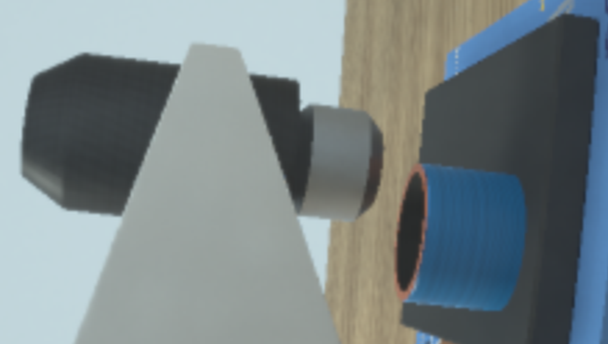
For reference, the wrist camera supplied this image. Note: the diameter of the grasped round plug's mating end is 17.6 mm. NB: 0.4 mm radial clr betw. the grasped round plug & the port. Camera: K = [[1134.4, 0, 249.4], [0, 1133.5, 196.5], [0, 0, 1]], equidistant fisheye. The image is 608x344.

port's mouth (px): [409, 232]
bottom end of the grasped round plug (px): [374, 168]
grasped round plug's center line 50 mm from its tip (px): [55, 129]
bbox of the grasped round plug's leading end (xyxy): [365, 129, 383, 207]
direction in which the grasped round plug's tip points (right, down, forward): [0.99, 0.12, 0.09]
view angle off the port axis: 78°
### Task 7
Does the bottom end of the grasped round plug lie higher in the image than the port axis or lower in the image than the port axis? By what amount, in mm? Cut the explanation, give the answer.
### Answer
higher, 9 mm
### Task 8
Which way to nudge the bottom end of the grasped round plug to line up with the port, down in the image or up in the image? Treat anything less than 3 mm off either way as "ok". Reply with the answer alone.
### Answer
down
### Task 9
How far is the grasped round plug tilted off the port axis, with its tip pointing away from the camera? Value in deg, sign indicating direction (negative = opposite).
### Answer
+1
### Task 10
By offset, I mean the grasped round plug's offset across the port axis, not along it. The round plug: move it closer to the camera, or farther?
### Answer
Closer
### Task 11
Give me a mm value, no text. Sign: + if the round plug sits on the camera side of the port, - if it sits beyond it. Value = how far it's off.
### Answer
-6
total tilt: 1°
